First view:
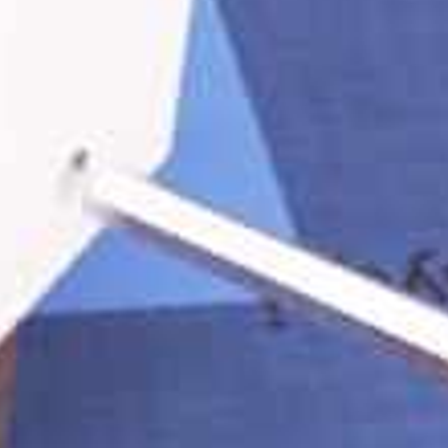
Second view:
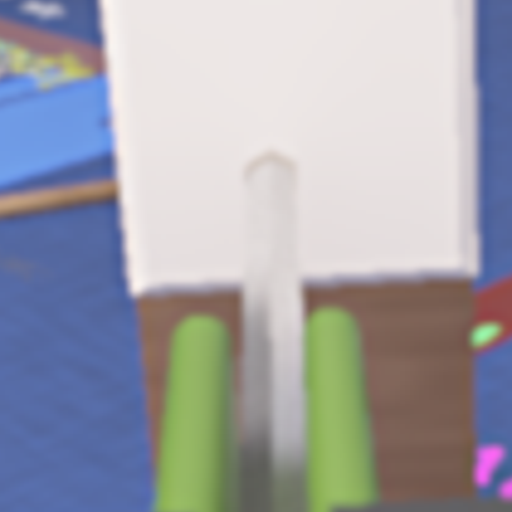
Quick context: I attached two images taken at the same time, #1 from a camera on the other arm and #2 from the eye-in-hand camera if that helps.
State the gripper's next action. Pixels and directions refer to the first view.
It's lined up and straight, so push it straight in.
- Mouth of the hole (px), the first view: [72, 177]
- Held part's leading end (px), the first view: [96, 187]
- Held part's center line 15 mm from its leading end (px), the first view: [261, 262]
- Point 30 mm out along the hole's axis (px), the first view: [410, 329]
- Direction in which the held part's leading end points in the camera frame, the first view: [-0.81, -0.41, 0.42]
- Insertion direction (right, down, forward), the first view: [-0.81, -0.41, 0.42]
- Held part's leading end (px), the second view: [272, 184]
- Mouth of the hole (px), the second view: [271, 177]
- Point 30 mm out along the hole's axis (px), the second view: [273, 300]
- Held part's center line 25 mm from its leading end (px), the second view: [273, 286]
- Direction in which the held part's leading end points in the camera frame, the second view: [-0.03, -0.38, 0.92]
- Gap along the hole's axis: 2 mm
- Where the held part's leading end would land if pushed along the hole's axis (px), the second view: [271, 176]
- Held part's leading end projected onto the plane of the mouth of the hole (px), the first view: [72, 176]
